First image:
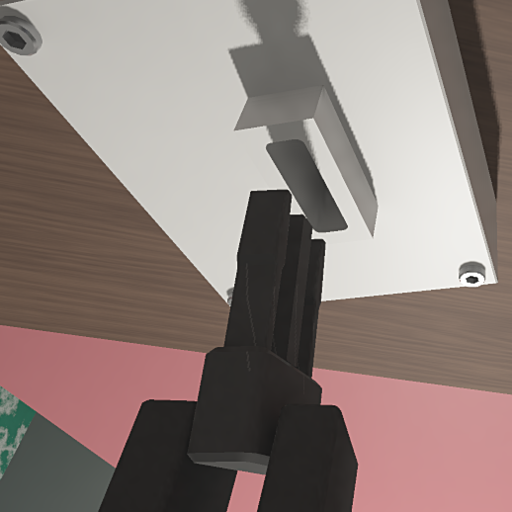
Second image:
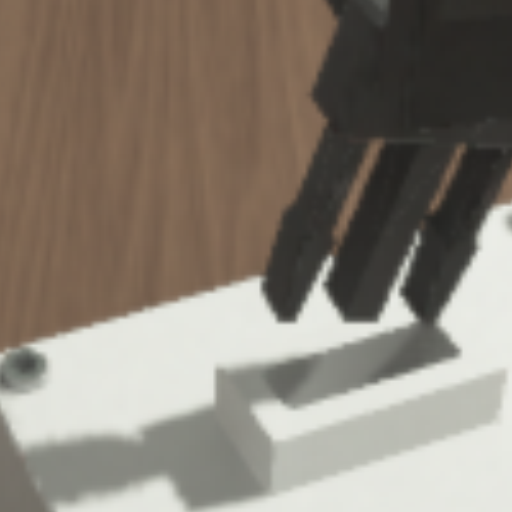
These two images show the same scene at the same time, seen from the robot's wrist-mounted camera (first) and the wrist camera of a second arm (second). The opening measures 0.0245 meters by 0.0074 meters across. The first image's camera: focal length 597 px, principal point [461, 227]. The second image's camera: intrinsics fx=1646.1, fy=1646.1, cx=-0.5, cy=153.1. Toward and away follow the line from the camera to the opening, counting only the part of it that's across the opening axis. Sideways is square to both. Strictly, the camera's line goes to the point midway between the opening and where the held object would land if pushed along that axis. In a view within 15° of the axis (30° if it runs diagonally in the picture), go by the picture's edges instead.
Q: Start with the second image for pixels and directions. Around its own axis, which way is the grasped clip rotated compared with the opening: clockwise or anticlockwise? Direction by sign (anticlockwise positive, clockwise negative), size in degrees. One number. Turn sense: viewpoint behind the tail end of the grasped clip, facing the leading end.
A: -7
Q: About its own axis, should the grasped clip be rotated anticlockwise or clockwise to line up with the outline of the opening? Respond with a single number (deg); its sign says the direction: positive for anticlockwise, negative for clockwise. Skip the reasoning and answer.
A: 7
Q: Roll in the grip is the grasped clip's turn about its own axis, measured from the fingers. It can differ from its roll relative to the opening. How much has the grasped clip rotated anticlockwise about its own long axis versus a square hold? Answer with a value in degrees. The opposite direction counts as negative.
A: 5
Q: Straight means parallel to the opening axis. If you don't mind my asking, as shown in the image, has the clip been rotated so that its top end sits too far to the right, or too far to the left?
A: Its top end sits 14° too far to the right.
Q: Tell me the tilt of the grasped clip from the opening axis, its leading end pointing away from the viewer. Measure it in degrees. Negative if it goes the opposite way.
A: -8
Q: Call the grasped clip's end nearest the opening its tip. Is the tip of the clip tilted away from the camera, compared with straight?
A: No
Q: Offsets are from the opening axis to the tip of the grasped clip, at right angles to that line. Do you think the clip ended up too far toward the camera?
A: Yes
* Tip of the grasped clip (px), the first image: [291, 219]
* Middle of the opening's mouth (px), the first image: [309, 189]
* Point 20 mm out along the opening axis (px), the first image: [286, 273]
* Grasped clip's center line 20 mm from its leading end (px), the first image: [276, 330]
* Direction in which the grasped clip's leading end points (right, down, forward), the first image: [-0.01, -0.90, 0.44]
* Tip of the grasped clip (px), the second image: [348, 307]
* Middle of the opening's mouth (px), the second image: [362, 363]
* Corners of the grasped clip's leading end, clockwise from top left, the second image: [258, 287], [413, 291], [437, 326], [278, 323]
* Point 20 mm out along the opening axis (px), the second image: [378, 237]
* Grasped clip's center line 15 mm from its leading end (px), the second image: [393, 205]
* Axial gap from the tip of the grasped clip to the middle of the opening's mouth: 10.3 mm
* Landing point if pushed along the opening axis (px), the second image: [340, 369]
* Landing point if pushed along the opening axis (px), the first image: [303, 178]
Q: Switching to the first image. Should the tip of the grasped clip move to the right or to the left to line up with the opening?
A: Right
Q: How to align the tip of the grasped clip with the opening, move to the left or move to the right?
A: Right
